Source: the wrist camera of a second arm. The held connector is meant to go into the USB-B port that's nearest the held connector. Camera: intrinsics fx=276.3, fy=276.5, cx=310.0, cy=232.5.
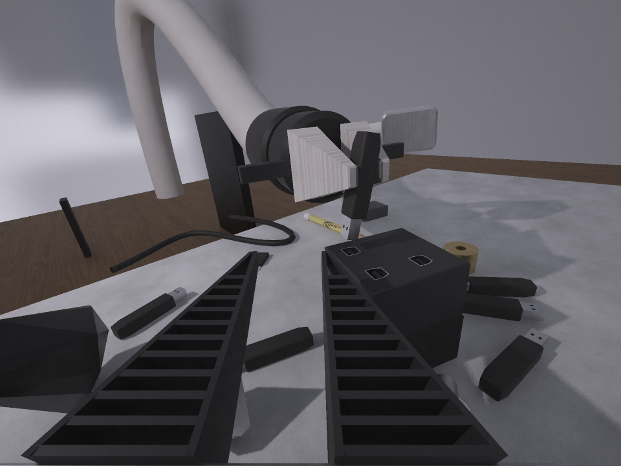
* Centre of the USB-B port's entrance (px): (351, 250)
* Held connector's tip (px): (349, 237)
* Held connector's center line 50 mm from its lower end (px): (367, 139)
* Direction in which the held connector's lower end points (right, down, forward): [-0.13, 0.94, 0.32]
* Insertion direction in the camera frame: [0.09, 0.91, 0.40]
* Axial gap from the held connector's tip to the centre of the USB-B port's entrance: 7.6 mm
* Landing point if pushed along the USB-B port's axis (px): (350, 249)
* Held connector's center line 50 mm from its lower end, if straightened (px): (346, 139)

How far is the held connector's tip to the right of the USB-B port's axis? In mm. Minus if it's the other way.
-0.6

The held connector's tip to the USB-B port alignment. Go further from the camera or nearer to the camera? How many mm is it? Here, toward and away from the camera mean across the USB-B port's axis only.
Nearer, 1.2 mm

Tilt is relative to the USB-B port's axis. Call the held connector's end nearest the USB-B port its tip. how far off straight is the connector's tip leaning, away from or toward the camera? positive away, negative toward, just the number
-6.3°

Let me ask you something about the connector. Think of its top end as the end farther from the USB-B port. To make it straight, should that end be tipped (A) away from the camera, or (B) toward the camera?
B

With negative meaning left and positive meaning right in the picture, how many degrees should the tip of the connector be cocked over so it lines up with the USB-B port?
11.6°

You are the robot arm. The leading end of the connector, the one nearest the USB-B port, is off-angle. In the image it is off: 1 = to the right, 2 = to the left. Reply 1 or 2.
2

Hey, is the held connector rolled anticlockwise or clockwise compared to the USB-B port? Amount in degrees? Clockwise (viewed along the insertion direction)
Hard to tell from this view: probably between 21.0° clockwise and 10.0° anticlockwise. I'd look again from closer, or from another side.
